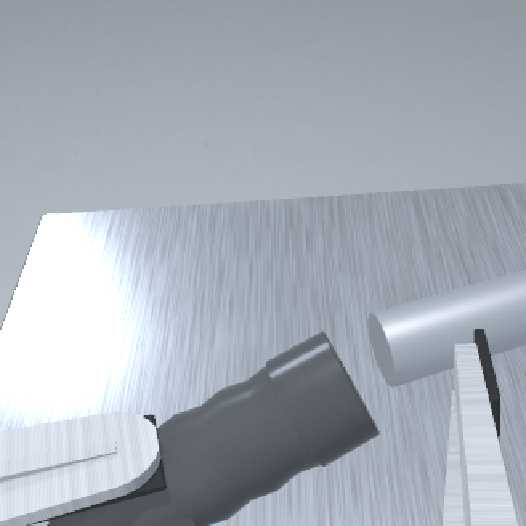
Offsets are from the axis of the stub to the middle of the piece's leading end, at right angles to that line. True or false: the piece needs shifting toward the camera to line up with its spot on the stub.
True
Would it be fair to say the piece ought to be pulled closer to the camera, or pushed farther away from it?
pulled
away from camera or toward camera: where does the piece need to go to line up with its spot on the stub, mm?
toward camera, 22 mm
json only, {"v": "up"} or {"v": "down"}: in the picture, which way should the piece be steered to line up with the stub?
{"v": "up"}
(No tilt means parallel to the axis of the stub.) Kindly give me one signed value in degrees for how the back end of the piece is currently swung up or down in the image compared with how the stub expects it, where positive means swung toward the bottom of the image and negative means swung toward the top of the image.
+12°
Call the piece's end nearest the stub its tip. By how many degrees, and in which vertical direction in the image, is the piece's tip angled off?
12° up
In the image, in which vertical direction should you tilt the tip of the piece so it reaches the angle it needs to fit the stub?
Down
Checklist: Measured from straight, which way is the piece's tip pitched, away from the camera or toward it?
The tip is pitched 10° toward the camera.
